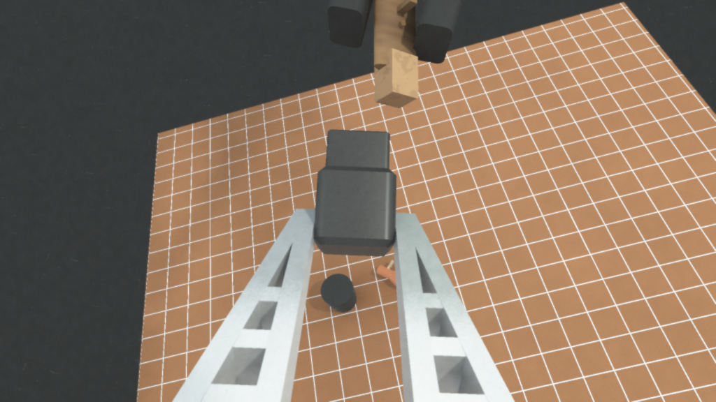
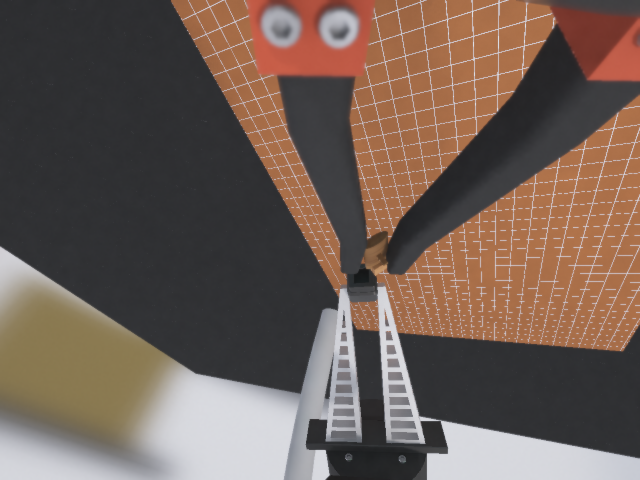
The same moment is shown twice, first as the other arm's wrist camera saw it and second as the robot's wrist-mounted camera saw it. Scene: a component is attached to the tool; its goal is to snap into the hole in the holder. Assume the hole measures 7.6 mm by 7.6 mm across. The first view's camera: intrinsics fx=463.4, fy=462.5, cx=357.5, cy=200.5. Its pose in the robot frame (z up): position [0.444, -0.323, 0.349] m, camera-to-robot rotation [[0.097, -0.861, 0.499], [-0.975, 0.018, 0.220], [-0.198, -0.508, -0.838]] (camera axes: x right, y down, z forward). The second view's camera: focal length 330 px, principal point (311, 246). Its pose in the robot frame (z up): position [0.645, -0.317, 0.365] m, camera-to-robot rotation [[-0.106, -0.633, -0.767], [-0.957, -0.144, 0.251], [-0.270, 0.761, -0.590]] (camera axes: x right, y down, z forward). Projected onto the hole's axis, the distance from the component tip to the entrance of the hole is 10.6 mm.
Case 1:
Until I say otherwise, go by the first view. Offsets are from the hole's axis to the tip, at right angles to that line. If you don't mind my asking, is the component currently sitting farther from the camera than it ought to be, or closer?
farther
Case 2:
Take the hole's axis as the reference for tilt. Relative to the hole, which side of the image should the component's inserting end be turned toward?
Left
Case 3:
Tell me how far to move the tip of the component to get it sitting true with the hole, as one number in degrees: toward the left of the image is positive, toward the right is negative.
2°
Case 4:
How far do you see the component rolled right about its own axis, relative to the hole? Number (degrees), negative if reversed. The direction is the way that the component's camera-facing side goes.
31
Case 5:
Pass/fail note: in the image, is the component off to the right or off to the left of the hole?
Off to the right
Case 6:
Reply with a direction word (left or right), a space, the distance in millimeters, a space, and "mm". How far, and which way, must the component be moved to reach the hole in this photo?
left 8 mm
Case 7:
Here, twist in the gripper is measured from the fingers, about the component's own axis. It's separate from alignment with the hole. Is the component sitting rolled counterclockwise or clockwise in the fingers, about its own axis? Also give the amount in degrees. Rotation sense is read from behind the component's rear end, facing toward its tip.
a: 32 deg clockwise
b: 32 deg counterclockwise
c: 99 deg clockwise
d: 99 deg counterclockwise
b
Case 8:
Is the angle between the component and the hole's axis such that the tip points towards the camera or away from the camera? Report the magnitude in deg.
4 deg away
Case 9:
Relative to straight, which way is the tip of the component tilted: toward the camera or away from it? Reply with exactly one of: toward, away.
away
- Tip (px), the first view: (396, 100)
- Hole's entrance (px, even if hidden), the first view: (358, 141)
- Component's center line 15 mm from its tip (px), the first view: (395, 39)
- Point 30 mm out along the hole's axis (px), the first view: (363, 22)
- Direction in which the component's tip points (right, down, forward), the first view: [-0.01, 0.98, -0.19]
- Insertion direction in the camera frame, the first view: [-0.04, 0.97, -0.25]
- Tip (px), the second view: (377, 265)
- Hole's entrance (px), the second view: (361, 275)
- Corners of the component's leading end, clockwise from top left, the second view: (366, 264), (379, 256), (387, 267), (375, 276)
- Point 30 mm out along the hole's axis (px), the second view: (358, 252)
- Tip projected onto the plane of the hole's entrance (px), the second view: (377, 273)
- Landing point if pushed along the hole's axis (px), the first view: (395, 144)
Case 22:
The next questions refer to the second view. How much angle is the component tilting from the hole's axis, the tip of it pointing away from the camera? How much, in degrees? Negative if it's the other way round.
3
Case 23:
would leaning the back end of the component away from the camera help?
yes
